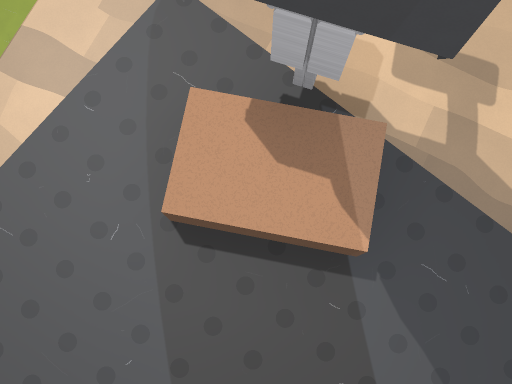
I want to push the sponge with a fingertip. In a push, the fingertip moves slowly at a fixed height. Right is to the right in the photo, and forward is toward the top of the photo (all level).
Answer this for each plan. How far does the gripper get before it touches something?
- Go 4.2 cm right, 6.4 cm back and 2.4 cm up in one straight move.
About 2.5 cm
